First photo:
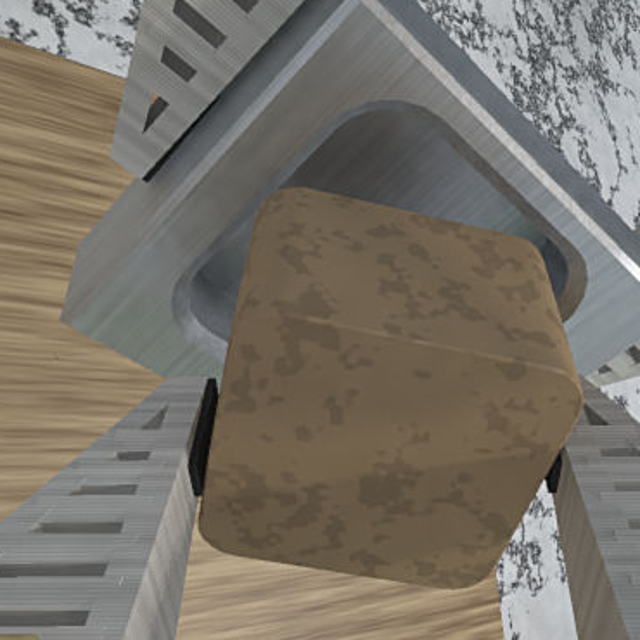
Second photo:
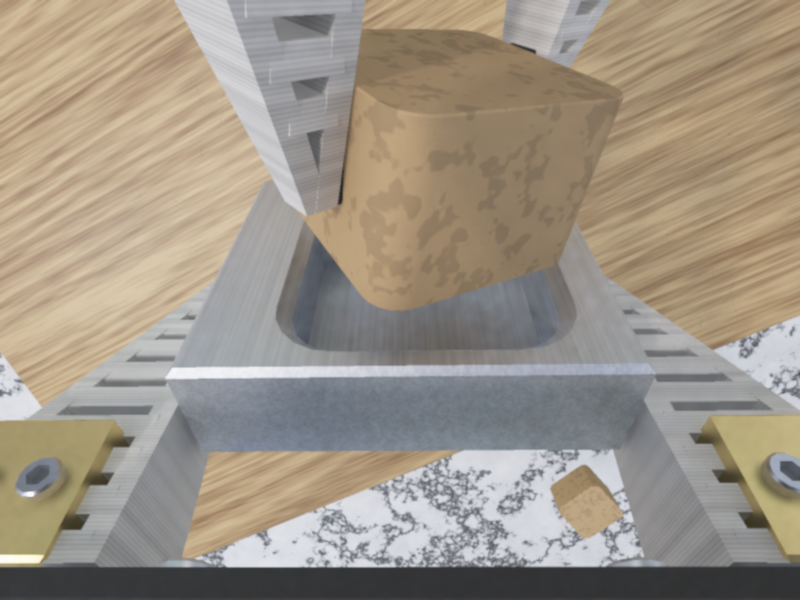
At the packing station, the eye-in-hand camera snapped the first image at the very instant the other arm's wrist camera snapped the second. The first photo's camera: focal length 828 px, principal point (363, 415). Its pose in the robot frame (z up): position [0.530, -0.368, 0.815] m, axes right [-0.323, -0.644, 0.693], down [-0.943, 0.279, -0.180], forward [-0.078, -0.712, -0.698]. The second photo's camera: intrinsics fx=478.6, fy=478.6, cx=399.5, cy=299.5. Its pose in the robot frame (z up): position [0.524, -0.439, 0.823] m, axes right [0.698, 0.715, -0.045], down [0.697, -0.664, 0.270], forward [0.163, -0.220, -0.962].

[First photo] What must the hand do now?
Tilt the held block's rear end 5° to the right and 6° away from the viewer, pivoting on its leading end. Turn it 31° clockwise, as seen from its rear end. Then guide it straight in.
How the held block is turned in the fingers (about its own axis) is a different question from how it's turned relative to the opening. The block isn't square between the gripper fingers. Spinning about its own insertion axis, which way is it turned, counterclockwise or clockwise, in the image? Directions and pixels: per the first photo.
clockwise
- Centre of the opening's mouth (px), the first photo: (382, 300)
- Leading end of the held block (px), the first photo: (375, 332)
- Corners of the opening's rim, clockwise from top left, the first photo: (384, 89), (594, 287), (380, 444), (163, 314)
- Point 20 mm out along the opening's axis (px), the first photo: (400, 413)
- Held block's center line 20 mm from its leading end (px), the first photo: (376, 441)
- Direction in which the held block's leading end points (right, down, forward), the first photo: [0.01, -0.66, 0.75]
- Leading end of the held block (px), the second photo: (422, 226)
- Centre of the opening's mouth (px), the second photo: (422, 256)
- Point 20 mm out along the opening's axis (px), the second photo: (423, 136)
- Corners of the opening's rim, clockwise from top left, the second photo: (320, 200), (520, 197), (574, 338), (280, 341)
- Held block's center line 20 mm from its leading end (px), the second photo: (442, 99)
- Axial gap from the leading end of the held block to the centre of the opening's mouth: 4.6 mm
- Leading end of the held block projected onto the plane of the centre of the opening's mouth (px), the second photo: (422, 249)
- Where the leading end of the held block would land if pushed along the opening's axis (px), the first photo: (372, 309)
